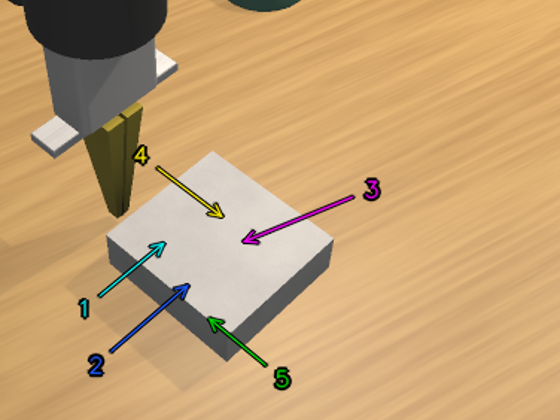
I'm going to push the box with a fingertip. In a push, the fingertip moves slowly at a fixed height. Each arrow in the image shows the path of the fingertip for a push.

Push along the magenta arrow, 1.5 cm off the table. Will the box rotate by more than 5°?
No.
